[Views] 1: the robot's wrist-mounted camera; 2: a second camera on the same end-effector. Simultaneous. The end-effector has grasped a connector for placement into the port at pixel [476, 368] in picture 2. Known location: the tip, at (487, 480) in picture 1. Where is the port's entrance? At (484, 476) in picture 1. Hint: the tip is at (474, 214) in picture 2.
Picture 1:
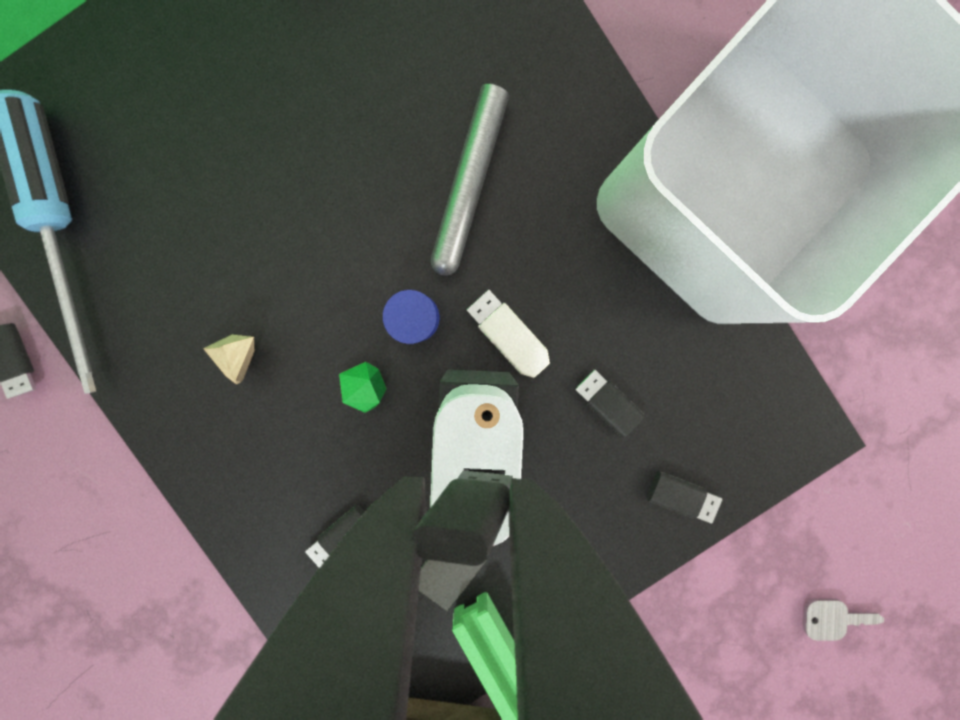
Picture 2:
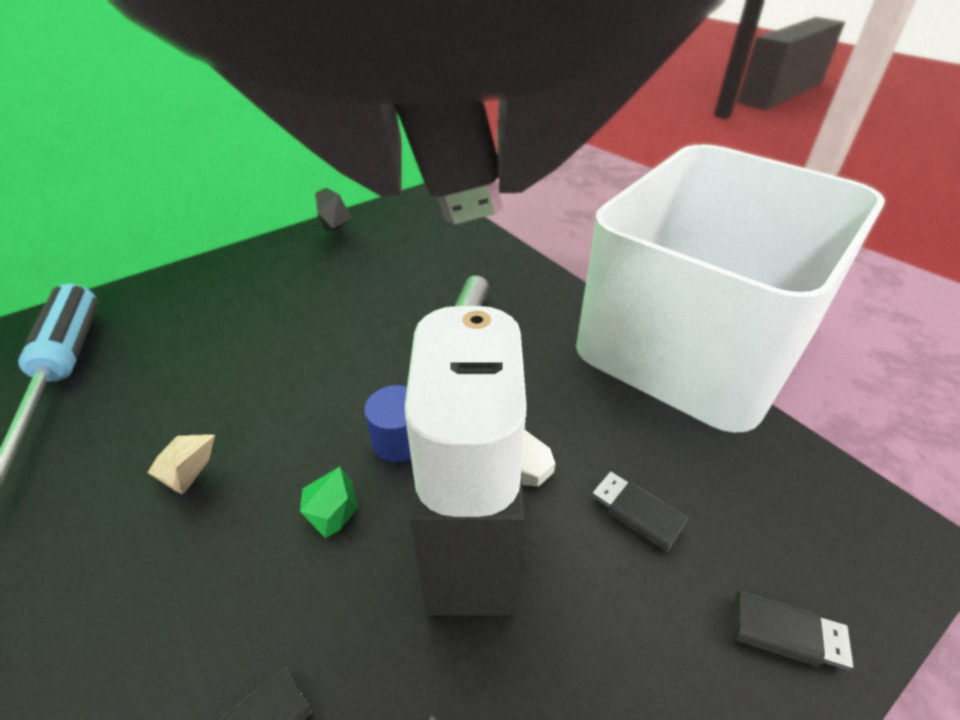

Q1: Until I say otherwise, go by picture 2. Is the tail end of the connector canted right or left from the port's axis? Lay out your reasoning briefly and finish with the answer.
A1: Tip at (474, 214)
20 mm back along its center line: (450, 136)
If it were straight, that would be at (473, 127)
The difference has a component of 23.6 px left
At about 4.77 px/mm, that's 23.6 / 4.77 = 4.9 mm
Its tail end leans asin(4.9 / 20) = 14° that way, so its tip points right
=> Left

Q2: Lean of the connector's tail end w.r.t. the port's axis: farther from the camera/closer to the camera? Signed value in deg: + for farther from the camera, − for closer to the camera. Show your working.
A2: If it were straight, the connector would be seen about 62° from end-on
It's seen about 55° from end-on
Its tail end leans 62 - 55 = 7° closer to the camera, so its tip points farther from the camera
=> -7

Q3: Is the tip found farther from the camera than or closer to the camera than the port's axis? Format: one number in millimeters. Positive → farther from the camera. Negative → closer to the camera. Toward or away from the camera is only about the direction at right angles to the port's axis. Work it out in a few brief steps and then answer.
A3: Picture 2: tip at (474, 214), port at (476, 368)
Picture 1: tip at (487, 480), port at (484, 476)
Let g be the gap along the axis, d the offset away from picture 2's camera, and s the offset to the right in picture 2
s ≈ -0.1 mm
In picture 2 it looks 36.3 mm out along the axis: 0.72 g + 0.69 d = 36.3
In picture 1 it looks 1.3 mm out along the axis: 0.26 g - 0.96 d + 0.09 s = 1.3
Solving: g = 41.1 mm, d = 9.8 mm
=> 9.8
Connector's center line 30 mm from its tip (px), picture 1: (456, 533)
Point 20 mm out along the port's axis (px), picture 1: (485, 493)
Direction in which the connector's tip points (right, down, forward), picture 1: [0.25, -0.18, 0.95]
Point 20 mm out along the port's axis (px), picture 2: (475, 310)
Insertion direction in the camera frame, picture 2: [0.00, 0.73, 0.68]
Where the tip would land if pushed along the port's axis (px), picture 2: (475, 344)
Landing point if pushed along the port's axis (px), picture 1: (484, 447)

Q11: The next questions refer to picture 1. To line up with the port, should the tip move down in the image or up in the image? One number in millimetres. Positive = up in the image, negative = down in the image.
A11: -9.9

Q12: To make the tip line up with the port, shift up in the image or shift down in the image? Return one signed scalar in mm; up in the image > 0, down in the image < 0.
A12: -9.9
